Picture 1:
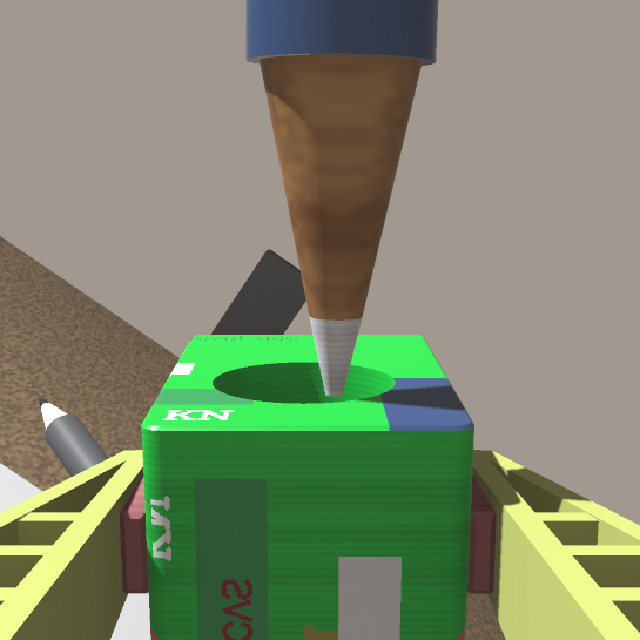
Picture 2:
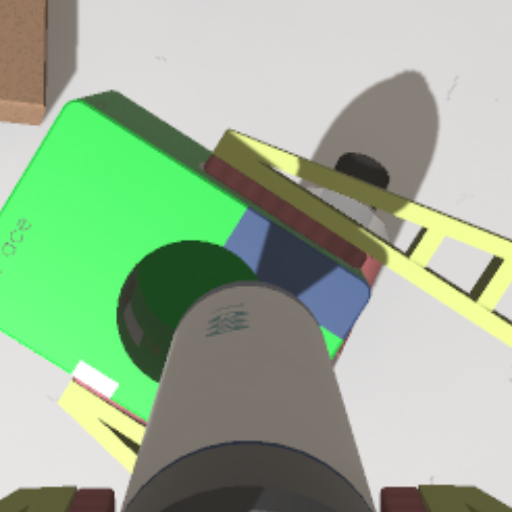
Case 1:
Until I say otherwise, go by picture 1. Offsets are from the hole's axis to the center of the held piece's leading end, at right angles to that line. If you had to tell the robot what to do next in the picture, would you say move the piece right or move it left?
I'd say move it left.
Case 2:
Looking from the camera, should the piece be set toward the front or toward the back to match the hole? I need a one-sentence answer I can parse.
It should be set toward the back.
